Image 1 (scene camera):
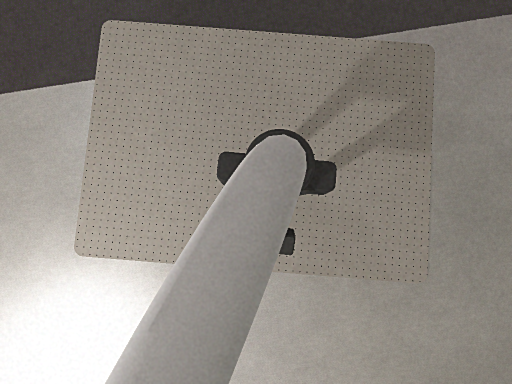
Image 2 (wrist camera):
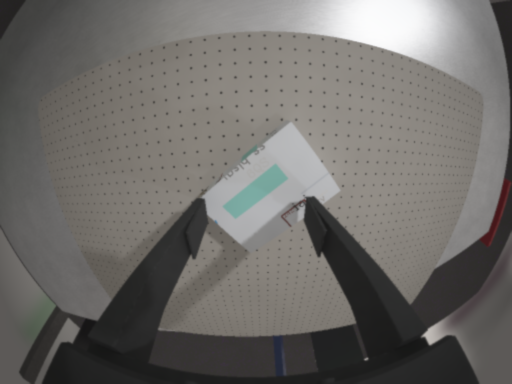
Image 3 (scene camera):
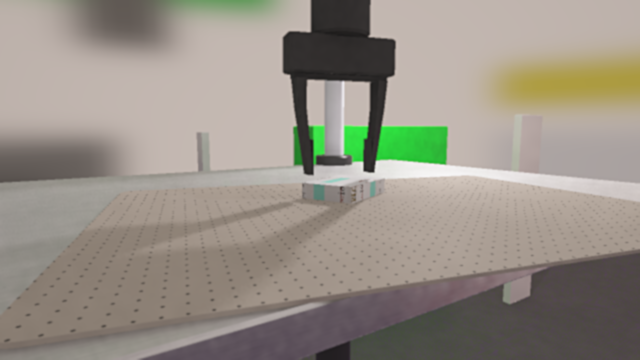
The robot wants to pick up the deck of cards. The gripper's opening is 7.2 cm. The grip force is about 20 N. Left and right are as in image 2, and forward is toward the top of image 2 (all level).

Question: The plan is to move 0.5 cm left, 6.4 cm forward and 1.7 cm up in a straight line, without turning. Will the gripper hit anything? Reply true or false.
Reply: false
